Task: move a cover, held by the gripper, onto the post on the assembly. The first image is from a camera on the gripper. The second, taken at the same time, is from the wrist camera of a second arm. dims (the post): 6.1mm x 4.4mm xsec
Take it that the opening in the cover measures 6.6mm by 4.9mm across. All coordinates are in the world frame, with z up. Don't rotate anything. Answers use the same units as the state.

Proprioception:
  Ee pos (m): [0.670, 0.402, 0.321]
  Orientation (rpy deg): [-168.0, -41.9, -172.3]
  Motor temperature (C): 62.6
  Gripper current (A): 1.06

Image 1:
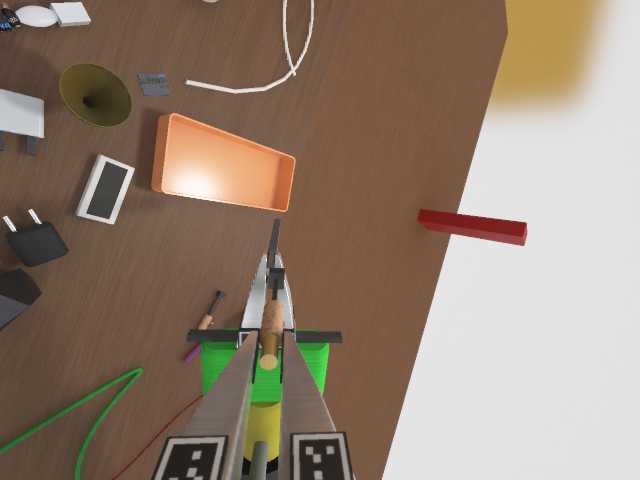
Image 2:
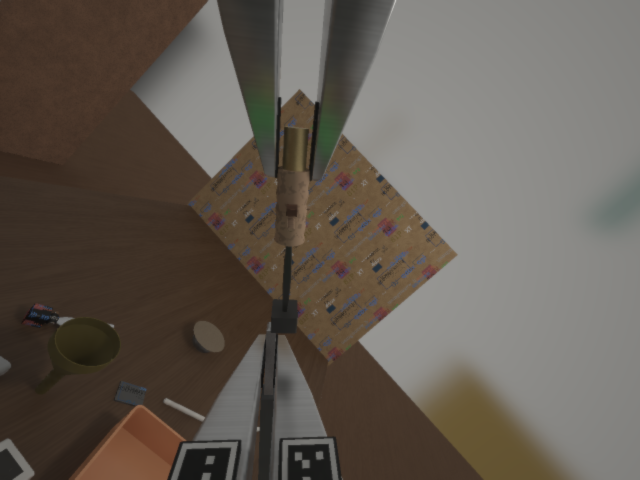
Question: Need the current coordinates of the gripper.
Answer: [0.670, 0.402, 0.321]
